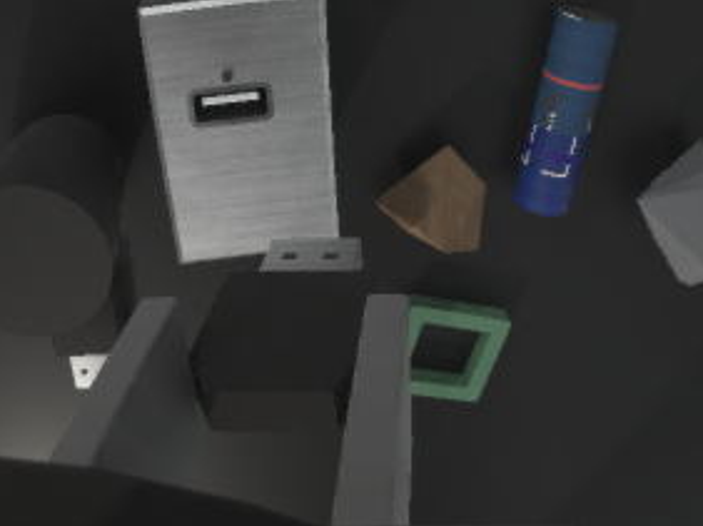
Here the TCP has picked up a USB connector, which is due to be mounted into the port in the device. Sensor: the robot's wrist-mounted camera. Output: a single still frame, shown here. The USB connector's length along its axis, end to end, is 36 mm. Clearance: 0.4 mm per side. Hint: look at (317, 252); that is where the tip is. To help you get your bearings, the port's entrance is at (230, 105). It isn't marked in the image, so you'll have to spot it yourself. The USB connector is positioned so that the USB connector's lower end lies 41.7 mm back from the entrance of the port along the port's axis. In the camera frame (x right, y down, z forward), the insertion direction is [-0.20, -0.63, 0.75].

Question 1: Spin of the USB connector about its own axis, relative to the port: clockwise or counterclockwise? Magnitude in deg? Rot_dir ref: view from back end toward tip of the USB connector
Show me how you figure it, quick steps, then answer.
Across its tip, its midline runs from (273, 253) to (361, 252)
Matched to the port, that would run from (273, 253) to (361, 252)
So it's rolled about 0°
Answer: 0°
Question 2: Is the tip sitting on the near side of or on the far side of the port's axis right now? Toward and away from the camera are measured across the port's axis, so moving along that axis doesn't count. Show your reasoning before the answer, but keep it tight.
Tip at (317, 252), port at (230, 105)
Gap along the axis ≈ 41.7 mm
Pushed straight in, it lands at (299, 133)
Its miss has a component of 32.6 px to the far side
Scale that way ≈ 5.26 px/mm
Offset = 32.6 / 5.26 = 6.2 mm
Answer: far side
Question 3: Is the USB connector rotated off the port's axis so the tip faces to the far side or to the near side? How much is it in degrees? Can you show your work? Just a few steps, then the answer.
Tip at (317, 252)
30 mm back along its center line: (279, 378)
If it were straight, that would be at (341, 398)
The difference has a component of 21.0 px to the near side
At about 7.33 px/mm, that's 21.0 / 7.33 = 2.9 mm
Its back end leans asin(2.9 / 30) = 6° that way, so its tip points to the far side
Answer: far side, 6°
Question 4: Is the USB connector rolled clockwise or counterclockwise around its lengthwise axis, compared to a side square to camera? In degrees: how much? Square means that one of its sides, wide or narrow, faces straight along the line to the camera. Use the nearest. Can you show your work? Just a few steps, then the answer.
Across its tip, its midline runs from (273, 253) to (361, 252)
Square to the camera, that would run from (274, 239) to (360, 265)
So it's rolled about 20° counterclockwise
Answer: counterclockwise, 20°
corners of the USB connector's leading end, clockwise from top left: (272, 238), (361, 236), (362, 267), (275, 268)
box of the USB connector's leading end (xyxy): [272, 236, 362, 268]
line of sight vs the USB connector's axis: 27°
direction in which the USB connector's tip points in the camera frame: [0.00, -0.56, 0.83]
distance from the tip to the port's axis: 13.4 mm
